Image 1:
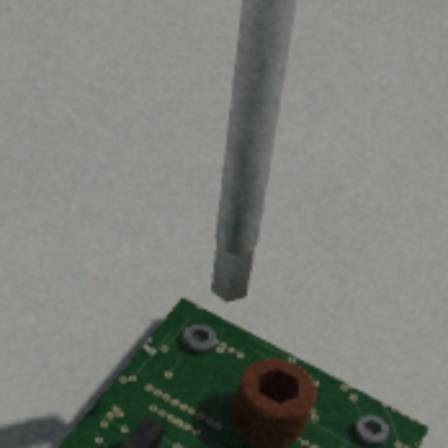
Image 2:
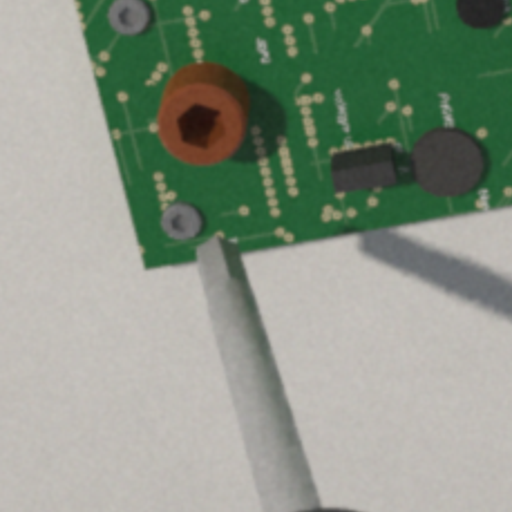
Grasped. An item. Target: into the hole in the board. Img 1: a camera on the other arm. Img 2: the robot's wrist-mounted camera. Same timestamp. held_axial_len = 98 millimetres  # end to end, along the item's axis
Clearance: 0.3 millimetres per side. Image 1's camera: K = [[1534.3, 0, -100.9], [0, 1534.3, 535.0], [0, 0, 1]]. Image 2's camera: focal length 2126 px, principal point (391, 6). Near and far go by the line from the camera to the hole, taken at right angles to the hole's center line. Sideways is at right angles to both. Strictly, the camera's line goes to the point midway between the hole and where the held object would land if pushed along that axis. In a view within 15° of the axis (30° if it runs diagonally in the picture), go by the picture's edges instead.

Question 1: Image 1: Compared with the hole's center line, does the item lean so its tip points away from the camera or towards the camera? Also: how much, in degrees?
away, 11 degrees
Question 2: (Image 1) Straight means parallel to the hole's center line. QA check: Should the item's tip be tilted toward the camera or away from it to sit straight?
The tip should be tilted 11° toward the camera.
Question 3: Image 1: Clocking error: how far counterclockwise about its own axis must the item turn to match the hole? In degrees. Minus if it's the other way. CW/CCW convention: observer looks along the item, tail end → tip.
11
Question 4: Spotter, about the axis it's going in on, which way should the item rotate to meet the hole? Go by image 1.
Counterclockwise
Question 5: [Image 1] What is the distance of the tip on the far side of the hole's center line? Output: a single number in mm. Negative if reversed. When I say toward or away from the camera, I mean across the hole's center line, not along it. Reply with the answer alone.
1.7
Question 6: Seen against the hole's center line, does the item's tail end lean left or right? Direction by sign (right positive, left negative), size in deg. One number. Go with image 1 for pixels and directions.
-5
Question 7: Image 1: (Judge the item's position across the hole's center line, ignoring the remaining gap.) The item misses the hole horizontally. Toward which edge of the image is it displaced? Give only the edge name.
left
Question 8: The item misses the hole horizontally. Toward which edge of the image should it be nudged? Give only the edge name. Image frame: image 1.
right
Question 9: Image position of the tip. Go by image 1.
(230, 286)
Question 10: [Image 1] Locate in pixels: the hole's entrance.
(278, 385)
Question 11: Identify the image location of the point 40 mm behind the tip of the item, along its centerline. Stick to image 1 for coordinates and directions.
(263, 45)
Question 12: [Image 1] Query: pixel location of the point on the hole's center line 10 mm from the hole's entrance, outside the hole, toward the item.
(298, 331)
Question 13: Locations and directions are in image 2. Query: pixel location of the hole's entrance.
(201, 126)
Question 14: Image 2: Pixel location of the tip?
(217, 255)
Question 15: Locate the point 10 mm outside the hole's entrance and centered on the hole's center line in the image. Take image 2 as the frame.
(192, 166)
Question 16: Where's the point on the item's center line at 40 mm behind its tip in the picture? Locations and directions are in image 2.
(279, 466)
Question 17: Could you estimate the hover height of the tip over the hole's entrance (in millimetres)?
12.1 mm
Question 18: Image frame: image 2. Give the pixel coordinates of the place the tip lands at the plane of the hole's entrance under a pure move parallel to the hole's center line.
(226, 202)
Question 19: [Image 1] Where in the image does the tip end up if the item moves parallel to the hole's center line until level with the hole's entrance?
(210, 354)
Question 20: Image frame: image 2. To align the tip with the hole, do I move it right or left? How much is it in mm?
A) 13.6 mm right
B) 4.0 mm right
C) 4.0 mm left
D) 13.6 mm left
C
